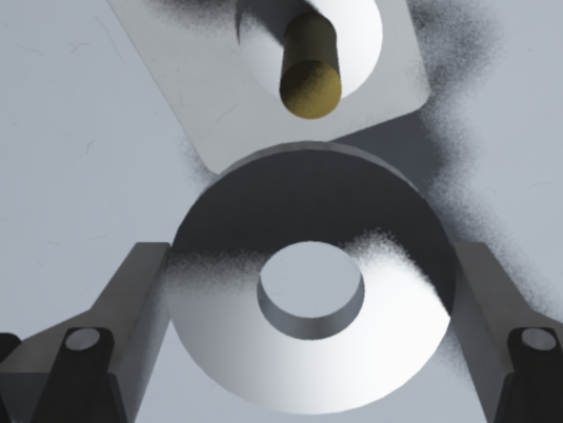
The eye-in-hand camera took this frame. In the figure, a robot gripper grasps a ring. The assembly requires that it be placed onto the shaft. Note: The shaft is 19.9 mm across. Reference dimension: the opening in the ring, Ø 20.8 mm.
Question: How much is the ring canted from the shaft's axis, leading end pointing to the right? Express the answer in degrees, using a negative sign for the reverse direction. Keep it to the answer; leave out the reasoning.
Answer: -0.6

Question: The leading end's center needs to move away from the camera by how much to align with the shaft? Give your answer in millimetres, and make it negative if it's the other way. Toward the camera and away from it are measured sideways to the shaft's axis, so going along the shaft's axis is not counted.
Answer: -7.0

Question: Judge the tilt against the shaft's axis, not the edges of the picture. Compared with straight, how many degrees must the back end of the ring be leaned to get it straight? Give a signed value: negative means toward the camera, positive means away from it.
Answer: +18.4°

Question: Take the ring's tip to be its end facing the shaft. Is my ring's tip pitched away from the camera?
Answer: Yes.

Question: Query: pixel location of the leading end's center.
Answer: (310, 272)

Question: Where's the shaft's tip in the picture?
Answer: (310, 90)

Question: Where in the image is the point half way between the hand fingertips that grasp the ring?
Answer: (310, 270)

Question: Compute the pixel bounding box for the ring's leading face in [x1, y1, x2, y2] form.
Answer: [177, 140, 443, 386]

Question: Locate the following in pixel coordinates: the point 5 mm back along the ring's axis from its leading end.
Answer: (310, 283)

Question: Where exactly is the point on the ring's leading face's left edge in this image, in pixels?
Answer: (177, 273)

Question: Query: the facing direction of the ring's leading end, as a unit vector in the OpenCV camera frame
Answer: [-0.01, -0.31, 0.95]

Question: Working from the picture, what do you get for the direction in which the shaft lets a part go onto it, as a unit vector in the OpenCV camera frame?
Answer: [0.00, -0.59, 0.81]

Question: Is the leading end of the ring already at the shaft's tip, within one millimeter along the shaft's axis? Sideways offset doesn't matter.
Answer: No

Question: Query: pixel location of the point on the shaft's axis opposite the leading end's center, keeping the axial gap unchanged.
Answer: (310, 246)

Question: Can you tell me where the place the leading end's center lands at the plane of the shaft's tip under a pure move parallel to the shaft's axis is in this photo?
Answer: (310, 111)

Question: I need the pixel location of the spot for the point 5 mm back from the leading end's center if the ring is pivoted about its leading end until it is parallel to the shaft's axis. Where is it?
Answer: (310, 289)
